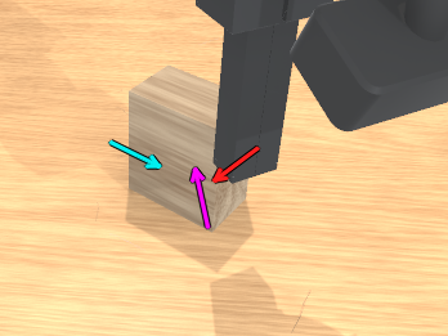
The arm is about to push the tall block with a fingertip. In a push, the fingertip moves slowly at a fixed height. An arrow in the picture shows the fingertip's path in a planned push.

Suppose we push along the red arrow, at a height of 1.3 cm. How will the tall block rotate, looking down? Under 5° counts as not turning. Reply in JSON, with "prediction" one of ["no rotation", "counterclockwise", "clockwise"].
{"prediction": "clockwise"}
